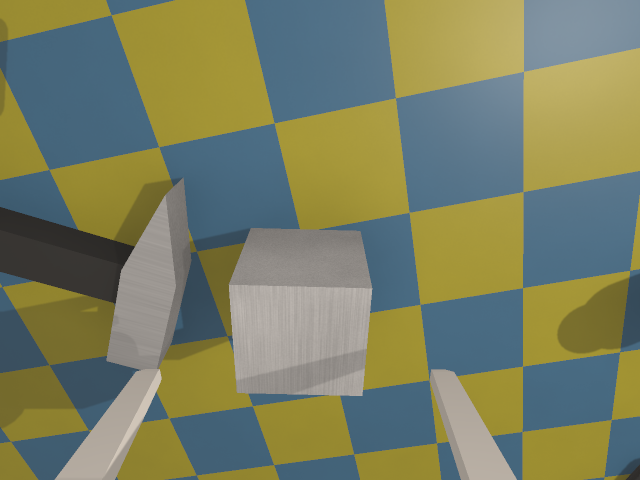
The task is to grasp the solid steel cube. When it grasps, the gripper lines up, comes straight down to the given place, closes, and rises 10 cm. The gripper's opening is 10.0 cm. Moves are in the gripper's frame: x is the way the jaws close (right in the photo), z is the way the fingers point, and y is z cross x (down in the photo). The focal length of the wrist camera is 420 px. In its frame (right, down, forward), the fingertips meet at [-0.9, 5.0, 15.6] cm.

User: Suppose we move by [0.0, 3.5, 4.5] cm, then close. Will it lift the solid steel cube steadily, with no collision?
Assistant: No

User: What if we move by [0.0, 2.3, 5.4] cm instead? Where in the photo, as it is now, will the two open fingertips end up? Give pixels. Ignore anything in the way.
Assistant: [204, 333] and [400, 333]

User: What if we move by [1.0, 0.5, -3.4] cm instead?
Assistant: [154, 467] and [487, 468]

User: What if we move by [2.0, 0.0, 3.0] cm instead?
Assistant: [229, 325] and [459, 325]
